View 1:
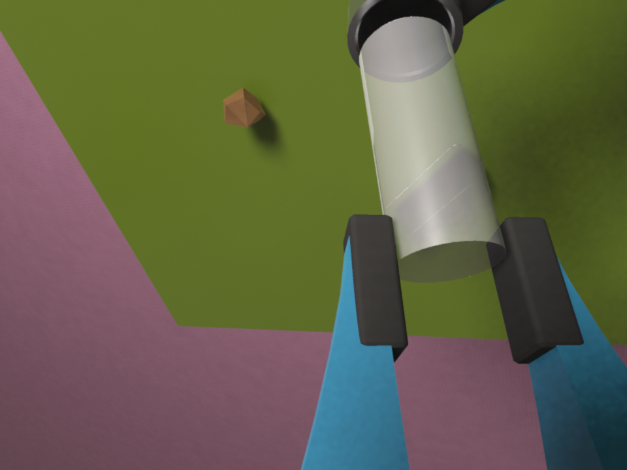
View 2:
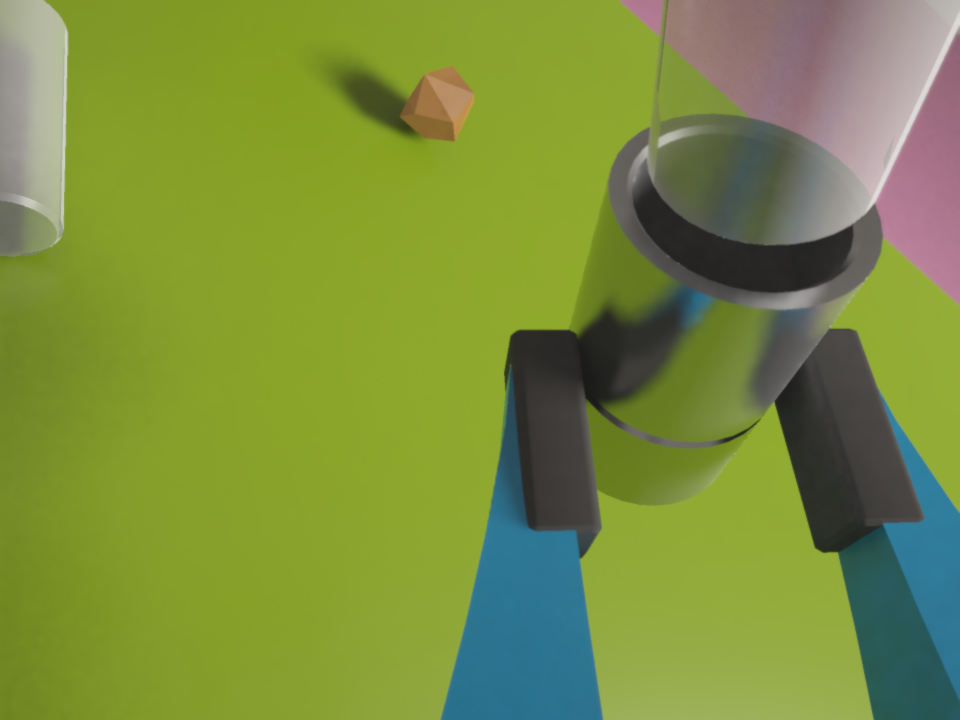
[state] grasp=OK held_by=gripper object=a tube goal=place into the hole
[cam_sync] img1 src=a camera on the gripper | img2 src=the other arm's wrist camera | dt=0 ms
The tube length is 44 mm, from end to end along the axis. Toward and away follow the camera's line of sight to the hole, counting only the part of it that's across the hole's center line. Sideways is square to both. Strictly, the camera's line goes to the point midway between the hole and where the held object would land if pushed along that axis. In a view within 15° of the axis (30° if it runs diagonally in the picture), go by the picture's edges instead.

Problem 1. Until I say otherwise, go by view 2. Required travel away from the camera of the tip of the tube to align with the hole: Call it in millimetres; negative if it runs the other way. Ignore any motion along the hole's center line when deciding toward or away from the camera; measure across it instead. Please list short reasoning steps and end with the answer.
View 2: tip at (759, 168), hole at (744, 201)
View 1: tip at (403, 50), hole at (404, 38)
Let g be the gap along the axis, d the offset away from view 2's camera, and s the offset to the right in view 2
s ≈ 0.0 mm
In view 2 it looks 2.7 mm out along the axis: 0.77 g + 0.64 d = 2.7
In view 1 it looks -0.2 mm across the axis (right is positive): -0.99 d - 0.12 s = -0.2
Solving: g = 3.3 mm, d = 0.2 mm
Answer: -0.2
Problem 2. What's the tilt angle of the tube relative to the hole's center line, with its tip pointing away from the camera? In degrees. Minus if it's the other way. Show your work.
Tip at (759, 168)
10 mm back along its center line: (790, 55)
If it were straight, that would be at (815, 52)
The difference has a component of 9.0 px closer to the camera
At about 8.45 px/mm, that's 9.0 / 8.45 = 1.1 mm
Its back end leans asin(1.1 / 10) = 6° that way, so its tip points farther from the camera
Answer: +6
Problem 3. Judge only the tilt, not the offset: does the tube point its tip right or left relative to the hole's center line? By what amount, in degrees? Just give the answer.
right, 8°
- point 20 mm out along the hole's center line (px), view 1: (407, 114)
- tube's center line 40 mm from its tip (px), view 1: (443, 240)
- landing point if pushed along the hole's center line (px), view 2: (744, 199)
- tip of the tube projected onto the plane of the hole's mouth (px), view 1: (403, 38)
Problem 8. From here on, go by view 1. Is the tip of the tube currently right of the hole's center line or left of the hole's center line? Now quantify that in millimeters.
left, 0.2 mm
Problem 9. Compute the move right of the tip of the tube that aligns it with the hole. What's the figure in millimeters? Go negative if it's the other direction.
+0.2
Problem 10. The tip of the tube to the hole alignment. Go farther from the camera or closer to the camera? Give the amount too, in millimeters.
closer, 0.1 mm
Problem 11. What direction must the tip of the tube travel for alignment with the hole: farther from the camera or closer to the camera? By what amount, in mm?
closer, 0.1 mm
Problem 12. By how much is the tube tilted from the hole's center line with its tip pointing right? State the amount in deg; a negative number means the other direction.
-7
